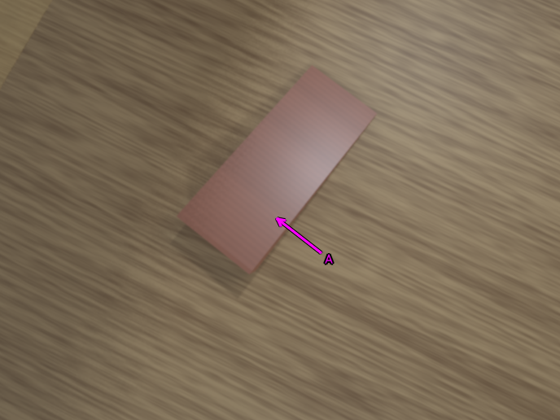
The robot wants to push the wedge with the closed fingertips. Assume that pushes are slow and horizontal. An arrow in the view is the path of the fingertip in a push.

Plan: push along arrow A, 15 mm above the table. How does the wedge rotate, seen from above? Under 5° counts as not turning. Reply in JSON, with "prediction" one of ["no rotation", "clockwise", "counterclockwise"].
{"prediction": "clockwise"}
